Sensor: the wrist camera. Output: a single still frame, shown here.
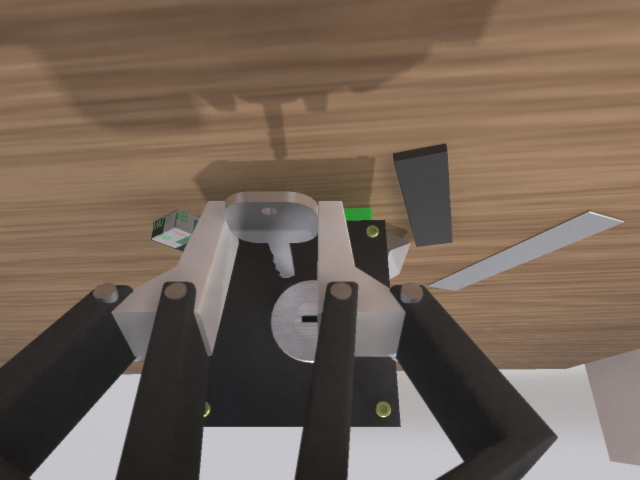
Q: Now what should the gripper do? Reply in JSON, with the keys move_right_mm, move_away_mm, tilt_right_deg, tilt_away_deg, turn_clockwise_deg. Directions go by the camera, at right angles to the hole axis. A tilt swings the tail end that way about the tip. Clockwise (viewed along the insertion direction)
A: {"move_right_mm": 4.0, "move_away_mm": -18.8, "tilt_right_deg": -3, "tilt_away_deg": 1, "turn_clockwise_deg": 0}
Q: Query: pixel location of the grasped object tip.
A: (285, 275)
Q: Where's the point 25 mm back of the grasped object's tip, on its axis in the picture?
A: (279, 249)
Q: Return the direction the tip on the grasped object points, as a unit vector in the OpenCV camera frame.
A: [0.00, 0.42, 0.91]
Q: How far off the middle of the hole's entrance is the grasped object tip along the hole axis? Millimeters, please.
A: Hard to tell when looking along the axis: probably 0 to 12 mm. A side view would help.
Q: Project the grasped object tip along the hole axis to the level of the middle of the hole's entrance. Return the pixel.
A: (286, 277)
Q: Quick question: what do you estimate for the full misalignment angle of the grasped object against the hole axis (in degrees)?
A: 2.8
